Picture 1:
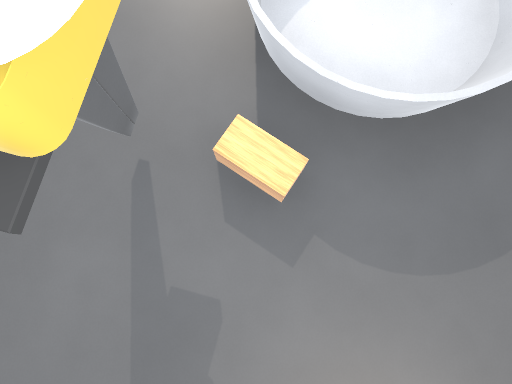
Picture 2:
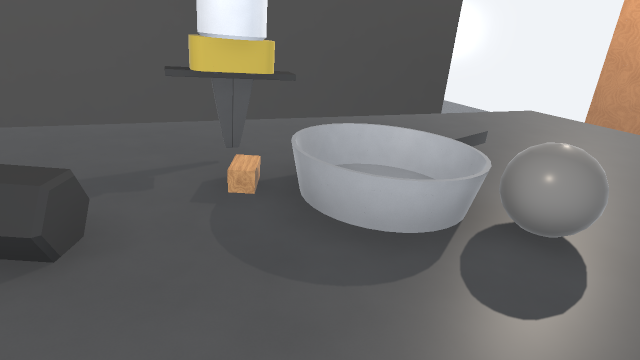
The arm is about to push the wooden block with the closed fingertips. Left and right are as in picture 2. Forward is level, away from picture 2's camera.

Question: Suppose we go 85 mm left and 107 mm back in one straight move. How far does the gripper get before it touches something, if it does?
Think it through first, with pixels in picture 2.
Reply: Path of the gripper's tip: (232, 147) to (89, 177)
Height above the table: 13 mm to 13 mm
Nothing is in the way.
Answer: All the way
